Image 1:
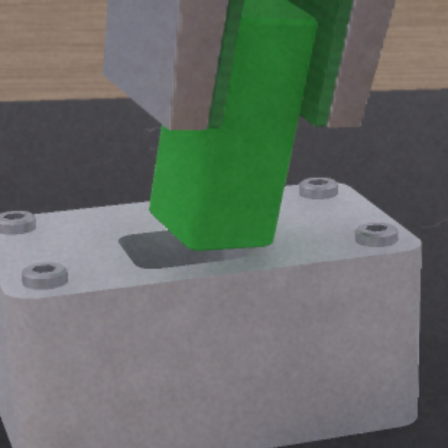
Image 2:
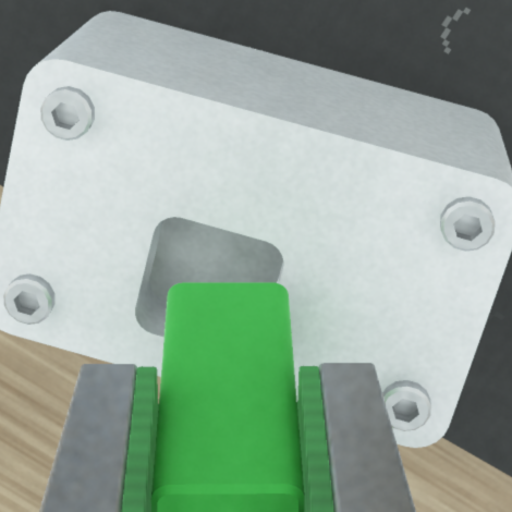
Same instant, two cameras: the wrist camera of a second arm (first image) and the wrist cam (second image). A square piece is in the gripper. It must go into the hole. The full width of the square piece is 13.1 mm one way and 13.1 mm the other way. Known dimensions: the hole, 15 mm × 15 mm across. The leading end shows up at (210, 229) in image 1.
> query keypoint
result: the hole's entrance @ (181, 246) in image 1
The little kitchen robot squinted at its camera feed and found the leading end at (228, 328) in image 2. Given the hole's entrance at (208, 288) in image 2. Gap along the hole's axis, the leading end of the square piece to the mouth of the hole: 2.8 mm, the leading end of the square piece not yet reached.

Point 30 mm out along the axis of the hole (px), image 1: (169, 15)
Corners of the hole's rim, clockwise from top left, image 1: (113, 236), (220, 223), (252, 257), (139, 271)
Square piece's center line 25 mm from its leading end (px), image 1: (243, 42)
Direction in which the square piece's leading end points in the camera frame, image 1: [-0.19, 0.85, 0.50]
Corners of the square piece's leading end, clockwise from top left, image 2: (172, 283), (283, 283), (281, 370), (174, 371)
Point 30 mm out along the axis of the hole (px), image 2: (156, 439)
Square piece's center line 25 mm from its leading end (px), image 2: (227, 500)
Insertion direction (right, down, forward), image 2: [0.12, -0.30, 0.95]
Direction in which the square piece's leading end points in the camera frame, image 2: [-0.02, -0.46, 0.89]
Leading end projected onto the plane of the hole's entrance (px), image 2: (231, 316)
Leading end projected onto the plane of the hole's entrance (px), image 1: (211, 249)

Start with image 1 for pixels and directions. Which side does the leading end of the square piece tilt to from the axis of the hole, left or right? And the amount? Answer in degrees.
Left, 12°

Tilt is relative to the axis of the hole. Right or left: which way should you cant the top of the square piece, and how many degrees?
Left, 12 degrees

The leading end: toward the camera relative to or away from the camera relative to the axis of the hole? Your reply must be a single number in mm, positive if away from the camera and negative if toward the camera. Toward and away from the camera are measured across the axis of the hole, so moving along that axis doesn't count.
-1.7

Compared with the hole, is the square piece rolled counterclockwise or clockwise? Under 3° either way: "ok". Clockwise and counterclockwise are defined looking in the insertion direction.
Counterclockwise

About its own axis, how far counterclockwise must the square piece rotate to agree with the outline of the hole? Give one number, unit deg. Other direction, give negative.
-13

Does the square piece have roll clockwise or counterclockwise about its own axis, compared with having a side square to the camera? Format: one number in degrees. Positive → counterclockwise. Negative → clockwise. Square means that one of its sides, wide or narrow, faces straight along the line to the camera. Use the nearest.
32

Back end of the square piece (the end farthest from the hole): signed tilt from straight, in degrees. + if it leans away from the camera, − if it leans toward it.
-6°
